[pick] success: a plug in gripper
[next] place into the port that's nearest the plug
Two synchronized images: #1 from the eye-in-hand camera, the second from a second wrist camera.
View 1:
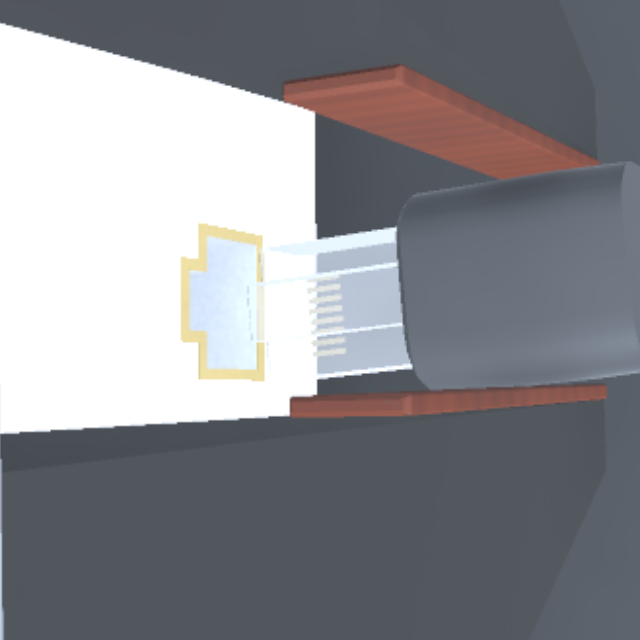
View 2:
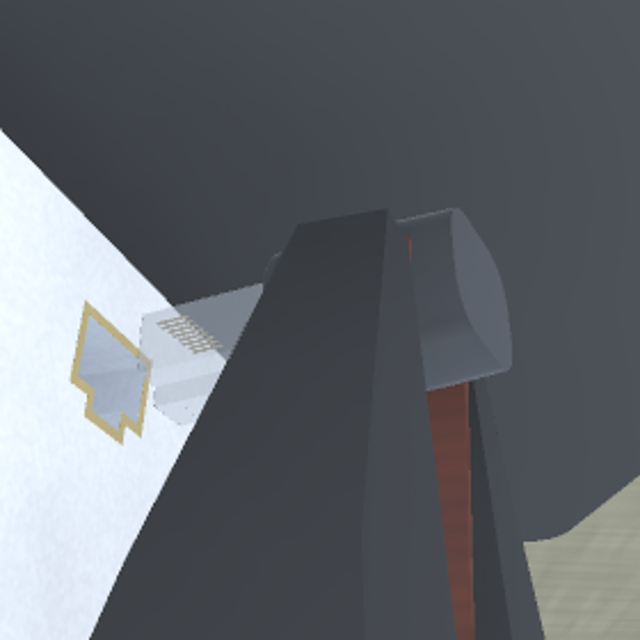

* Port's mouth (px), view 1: [232, 304]
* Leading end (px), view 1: [284, 316]
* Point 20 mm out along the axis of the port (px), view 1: [423, 292]
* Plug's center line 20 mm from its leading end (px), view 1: [487, 288]
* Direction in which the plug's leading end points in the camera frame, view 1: [-0.95, 0.11, 0.30]
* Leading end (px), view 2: [169, 368]
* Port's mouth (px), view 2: [113, 370]
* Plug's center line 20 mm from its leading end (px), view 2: [346, 324]
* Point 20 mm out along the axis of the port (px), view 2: [293, 342]
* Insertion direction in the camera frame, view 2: [-0.96, 0.18, 0.24]
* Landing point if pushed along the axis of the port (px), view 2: [120, 375]
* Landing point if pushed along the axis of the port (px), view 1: [233, 319]
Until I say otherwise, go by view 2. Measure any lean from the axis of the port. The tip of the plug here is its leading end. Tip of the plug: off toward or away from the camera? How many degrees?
Away, 2.2°
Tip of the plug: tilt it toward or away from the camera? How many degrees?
Toward, 2.2°
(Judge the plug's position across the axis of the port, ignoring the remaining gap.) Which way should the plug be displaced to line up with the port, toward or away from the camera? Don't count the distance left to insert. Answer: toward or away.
toward
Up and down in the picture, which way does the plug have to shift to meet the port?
Up
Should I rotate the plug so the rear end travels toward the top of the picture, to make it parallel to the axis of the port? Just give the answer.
No
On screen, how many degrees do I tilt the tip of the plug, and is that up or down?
4.6°, up
